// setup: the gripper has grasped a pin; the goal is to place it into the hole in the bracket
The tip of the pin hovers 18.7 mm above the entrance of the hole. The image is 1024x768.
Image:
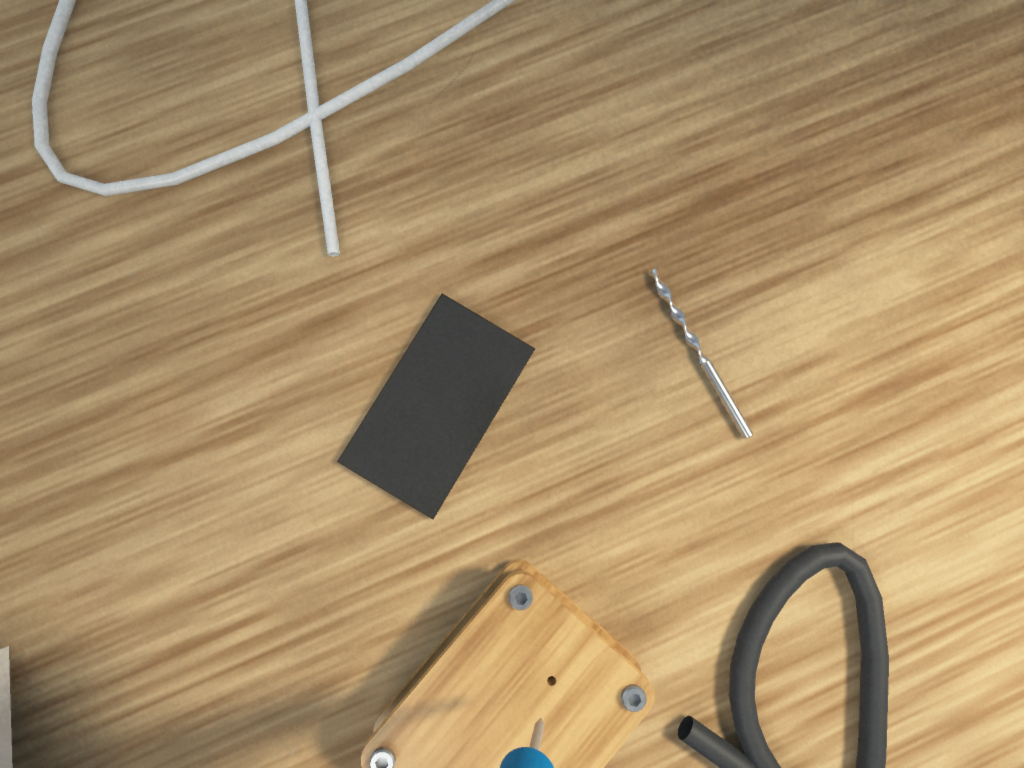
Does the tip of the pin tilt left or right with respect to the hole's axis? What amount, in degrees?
Right, 11°

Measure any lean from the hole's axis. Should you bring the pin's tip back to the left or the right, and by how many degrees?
The left, 11°

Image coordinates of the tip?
[541, 718]

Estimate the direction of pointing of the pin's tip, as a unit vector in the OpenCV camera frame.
[0.16, 0.08, 0.98]

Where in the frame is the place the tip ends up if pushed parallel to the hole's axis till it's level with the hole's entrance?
[536, 681]

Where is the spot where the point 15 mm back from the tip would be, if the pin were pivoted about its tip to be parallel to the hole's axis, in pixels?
[546, 756]
